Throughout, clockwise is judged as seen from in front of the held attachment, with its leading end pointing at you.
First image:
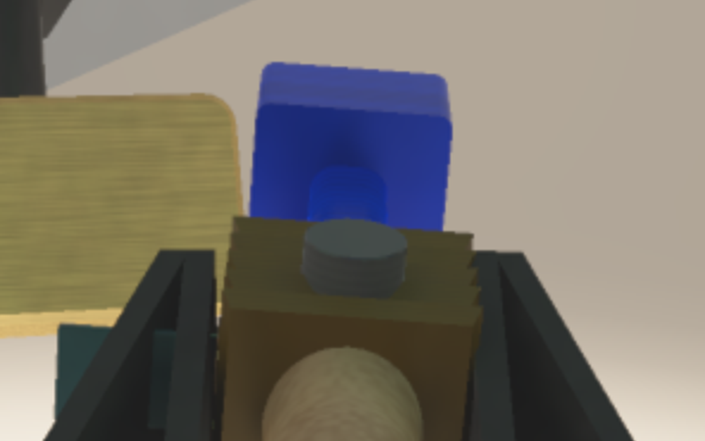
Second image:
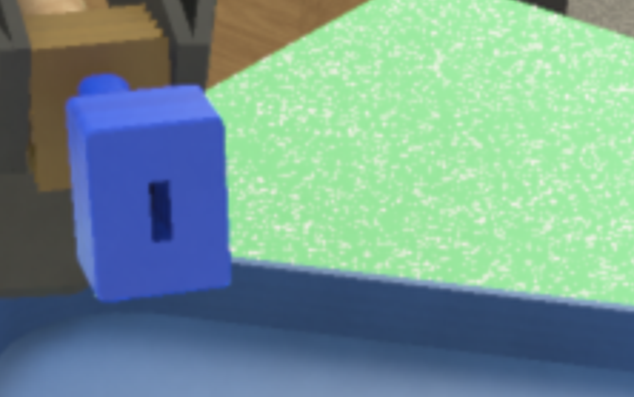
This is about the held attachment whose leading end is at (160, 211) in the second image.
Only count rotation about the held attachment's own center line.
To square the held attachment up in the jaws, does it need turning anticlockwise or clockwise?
Clockwise
